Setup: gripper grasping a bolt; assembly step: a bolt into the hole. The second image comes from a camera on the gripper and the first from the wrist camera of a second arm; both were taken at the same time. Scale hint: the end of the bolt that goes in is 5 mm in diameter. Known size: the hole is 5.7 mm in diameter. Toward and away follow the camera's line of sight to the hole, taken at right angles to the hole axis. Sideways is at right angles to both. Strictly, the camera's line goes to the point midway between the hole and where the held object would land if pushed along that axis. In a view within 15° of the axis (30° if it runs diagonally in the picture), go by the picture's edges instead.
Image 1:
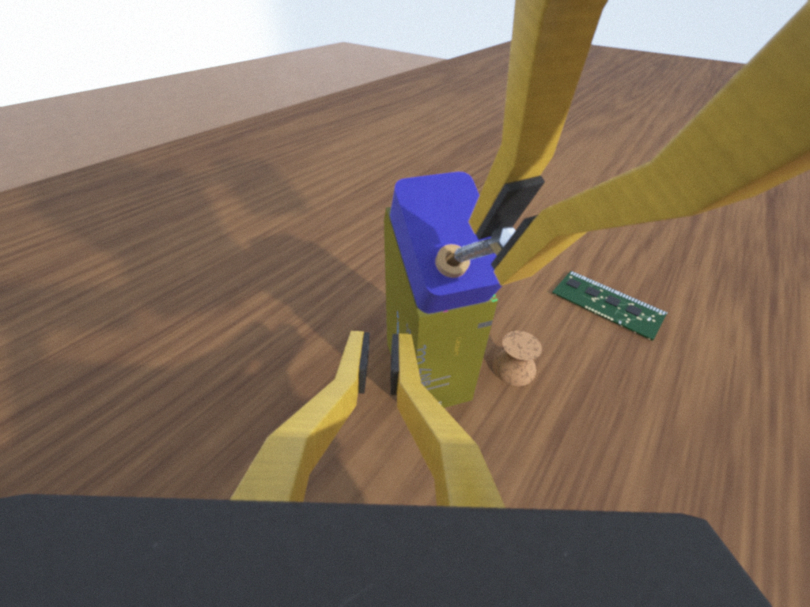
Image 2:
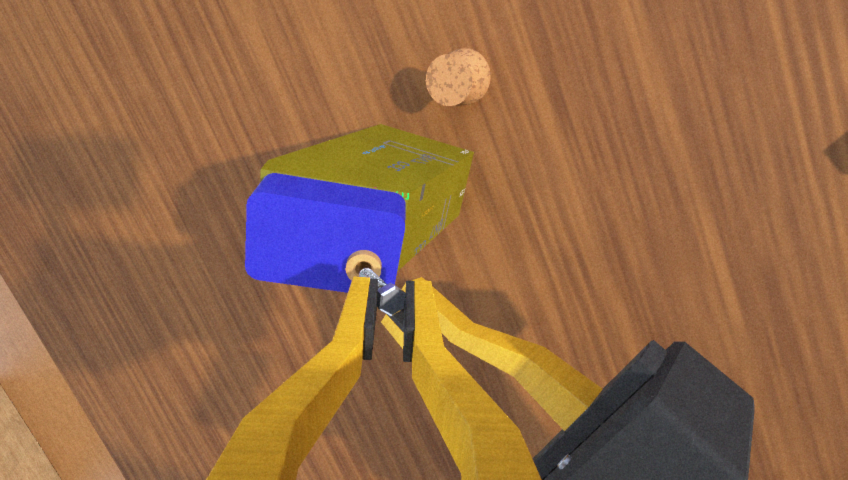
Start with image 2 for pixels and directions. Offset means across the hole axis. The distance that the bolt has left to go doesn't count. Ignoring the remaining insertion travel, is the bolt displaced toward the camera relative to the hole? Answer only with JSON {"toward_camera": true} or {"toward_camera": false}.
{"toward_camera": true}

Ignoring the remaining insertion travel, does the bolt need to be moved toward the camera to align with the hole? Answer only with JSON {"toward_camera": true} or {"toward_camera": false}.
{"toward_camera": false}

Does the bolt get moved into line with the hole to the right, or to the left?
left

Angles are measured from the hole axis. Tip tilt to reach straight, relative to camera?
15° toward the camera.
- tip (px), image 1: [460, 255]
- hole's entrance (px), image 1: [453, 258]
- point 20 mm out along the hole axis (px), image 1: [470, 226]
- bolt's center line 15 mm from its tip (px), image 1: [488, 246]
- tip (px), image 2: [365, 274]
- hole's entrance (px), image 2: [363, 269]
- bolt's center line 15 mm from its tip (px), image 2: [382, 290]
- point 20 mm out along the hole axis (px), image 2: [357, 304]
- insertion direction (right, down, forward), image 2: [-0.02, -0.46, 0.89]
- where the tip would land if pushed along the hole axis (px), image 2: [366, 268]
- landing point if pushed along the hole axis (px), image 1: [456, 261]

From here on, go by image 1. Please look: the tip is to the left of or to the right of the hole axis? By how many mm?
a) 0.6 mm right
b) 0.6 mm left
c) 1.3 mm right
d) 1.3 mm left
c
